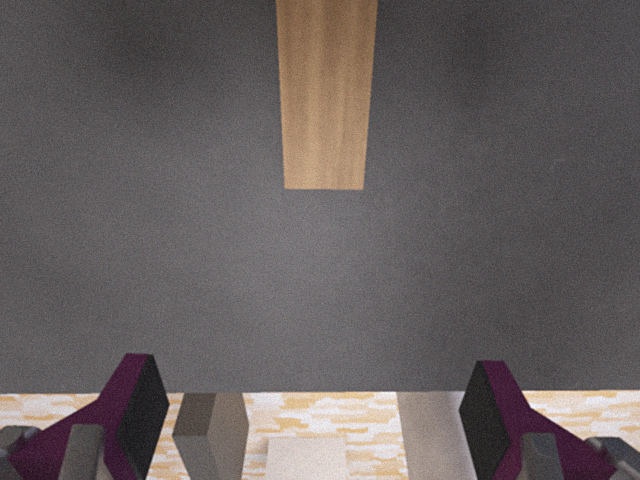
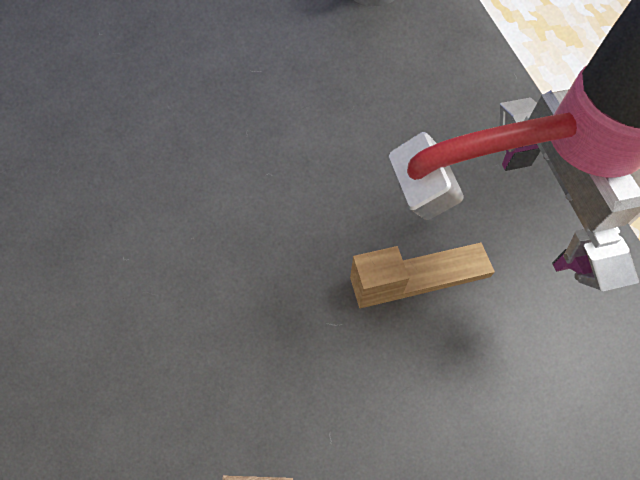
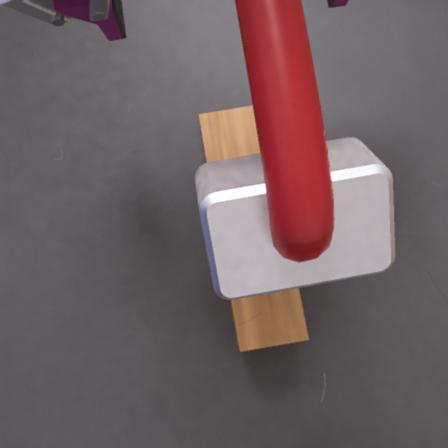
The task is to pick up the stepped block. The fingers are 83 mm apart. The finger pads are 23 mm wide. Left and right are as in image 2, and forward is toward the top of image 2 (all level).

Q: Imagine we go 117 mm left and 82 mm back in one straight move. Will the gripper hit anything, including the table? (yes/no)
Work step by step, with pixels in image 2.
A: Path of the gripper's tip: (540, 211) to (396, 314)
Height above the table: 85 mm to 85 mm
Nothing is in the way.
Answer: no
